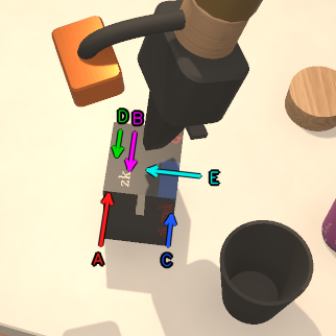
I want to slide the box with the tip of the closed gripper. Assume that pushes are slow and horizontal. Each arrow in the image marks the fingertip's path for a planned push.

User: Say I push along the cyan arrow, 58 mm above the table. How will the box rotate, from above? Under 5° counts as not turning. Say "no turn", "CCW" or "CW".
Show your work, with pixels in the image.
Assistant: The push goes from [199, 176] to [148, 170].
In the image, it goes mostly left.
The center of mass is at [142, 186].
The push's line passes above the center of mass.
Pushing left, above the center of mass, turns it counterclockwise.
Answer: CCW
